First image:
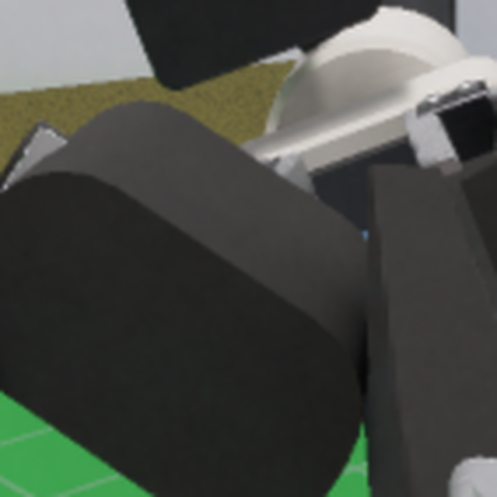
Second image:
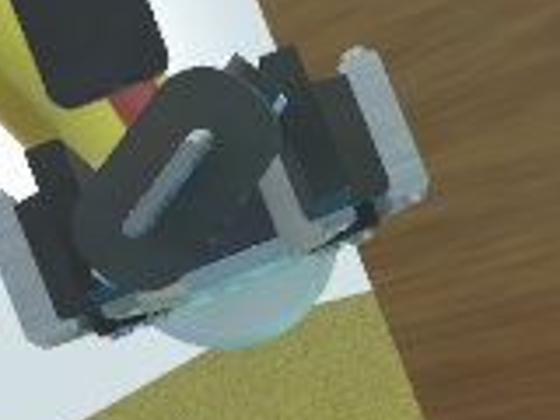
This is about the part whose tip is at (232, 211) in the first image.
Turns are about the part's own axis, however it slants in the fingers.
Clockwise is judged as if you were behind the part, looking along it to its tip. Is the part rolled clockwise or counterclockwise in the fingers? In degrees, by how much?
Clockwise, 31°
